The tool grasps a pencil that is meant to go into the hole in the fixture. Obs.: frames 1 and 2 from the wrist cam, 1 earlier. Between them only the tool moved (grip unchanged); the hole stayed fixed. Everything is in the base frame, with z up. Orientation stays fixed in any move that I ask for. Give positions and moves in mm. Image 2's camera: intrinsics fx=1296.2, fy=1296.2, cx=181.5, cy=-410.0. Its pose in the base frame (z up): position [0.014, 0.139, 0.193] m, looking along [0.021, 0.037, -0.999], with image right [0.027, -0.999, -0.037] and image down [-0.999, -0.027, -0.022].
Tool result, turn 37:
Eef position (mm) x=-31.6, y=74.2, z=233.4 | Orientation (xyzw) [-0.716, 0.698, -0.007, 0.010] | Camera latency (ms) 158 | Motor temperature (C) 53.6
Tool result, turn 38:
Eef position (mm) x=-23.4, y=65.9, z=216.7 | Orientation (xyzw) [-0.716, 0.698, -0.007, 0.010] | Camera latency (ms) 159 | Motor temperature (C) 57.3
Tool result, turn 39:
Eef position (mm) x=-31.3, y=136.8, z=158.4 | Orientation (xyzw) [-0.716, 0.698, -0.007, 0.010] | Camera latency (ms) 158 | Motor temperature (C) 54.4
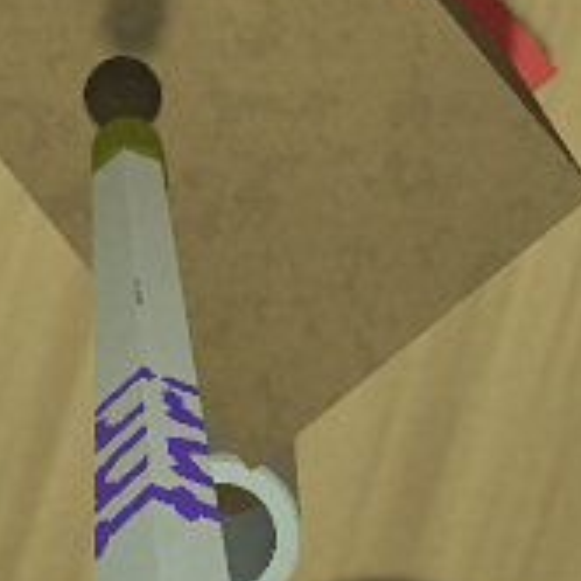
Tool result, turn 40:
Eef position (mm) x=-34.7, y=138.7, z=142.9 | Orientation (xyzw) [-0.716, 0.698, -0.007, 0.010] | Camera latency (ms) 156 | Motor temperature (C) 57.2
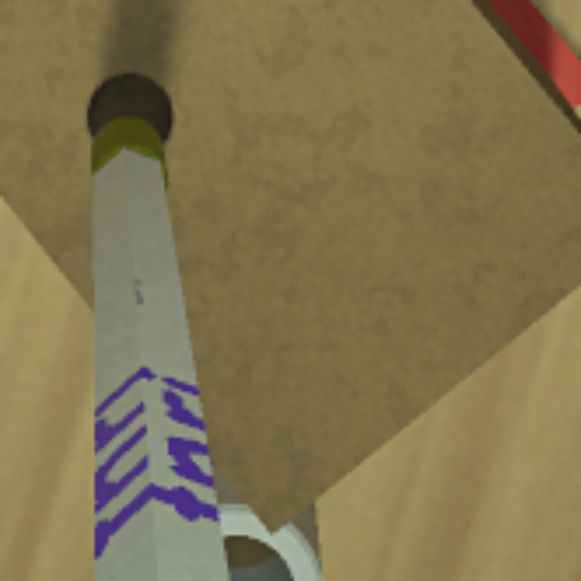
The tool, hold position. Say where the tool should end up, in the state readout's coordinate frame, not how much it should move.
x=-34.7, y=138.7, z=142.9
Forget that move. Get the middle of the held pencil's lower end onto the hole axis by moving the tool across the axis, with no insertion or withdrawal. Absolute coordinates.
x=-31.8, y=138.6, z=142.9
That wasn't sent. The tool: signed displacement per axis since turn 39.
x=-3.4, y=1.9, z=-15.5
